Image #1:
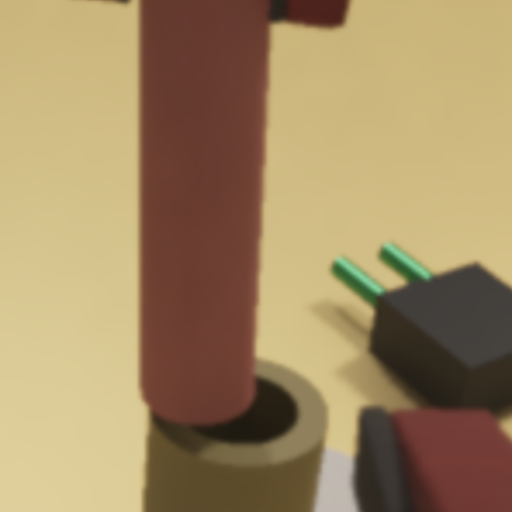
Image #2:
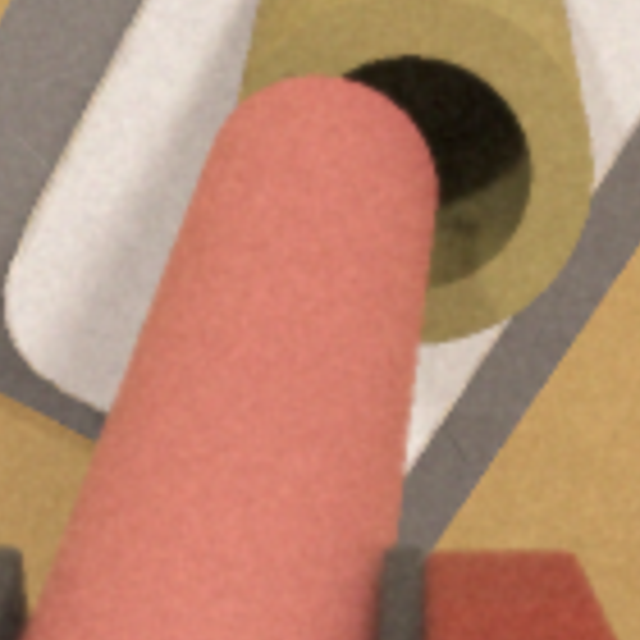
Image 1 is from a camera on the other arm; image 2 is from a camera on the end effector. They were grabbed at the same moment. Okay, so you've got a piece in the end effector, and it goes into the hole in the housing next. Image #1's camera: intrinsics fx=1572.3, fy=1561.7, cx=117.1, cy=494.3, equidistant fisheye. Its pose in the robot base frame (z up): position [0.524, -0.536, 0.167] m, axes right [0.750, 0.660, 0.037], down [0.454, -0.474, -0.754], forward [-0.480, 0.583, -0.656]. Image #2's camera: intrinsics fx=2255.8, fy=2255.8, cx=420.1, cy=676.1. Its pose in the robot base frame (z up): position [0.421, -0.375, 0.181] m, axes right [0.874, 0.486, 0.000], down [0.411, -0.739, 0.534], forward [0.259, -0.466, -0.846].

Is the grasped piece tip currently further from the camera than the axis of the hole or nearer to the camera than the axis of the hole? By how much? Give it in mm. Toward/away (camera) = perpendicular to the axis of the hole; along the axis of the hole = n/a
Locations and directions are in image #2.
Further, 0.6 mm
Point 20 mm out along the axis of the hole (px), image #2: [408, 313]
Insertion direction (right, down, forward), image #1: [-0.04, 0.75, 0.66]
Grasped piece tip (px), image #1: [196, 390]
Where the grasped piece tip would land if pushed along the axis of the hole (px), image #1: [195, 401]
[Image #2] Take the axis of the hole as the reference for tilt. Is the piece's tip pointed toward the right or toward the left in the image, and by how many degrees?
Toward the right, 3°
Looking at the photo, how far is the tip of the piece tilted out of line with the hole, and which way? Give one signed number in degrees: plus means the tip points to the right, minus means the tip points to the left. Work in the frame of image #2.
3°
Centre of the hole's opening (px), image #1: [239, 407]
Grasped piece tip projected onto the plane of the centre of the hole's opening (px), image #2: [321, 180]
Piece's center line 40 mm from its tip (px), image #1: [204, 79]
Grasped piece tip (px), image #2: [320, 191]
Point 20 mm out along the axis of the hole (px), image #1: [254, 264]
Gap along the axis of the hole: 1.8 mm
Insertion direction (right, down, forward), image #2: [0.00, -0.53, 0.85]
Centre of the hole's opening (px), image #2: [410, 176]
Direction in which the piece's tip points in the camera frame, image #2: [0.05, -0.53, 0.85]
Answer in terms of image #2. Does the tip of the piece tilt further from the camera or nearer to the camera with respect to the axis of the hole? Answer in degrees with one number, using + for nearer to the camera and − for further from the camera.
0
